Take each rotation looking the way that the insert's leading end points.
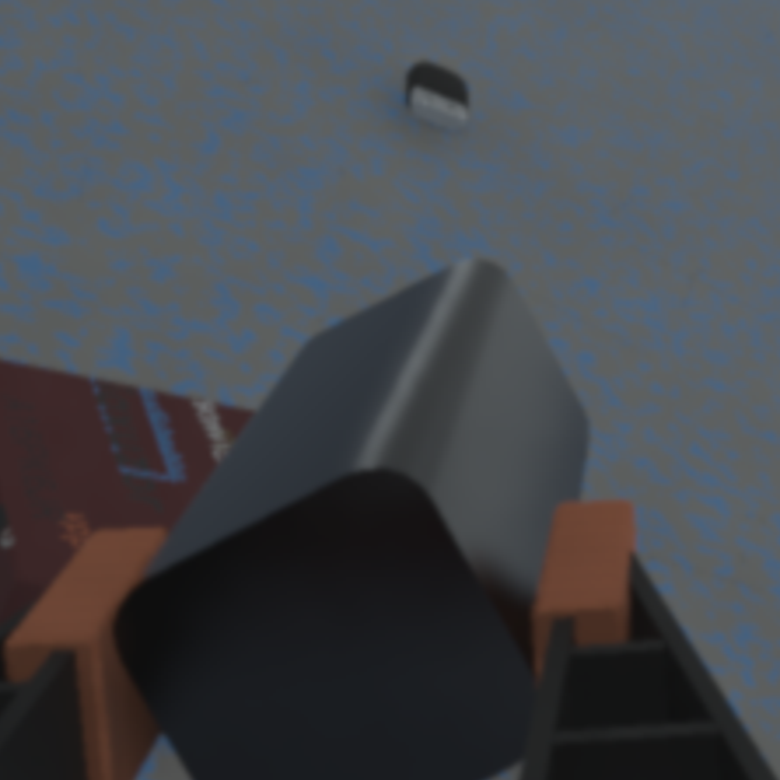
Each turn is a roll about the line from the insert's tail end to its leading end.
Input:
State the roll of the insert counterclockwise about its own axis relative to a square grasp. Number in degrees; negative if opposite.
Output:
24.6

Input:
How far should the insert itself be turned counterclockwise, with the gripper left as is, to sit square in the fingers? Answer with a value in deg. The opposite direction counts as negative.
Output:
-24.6
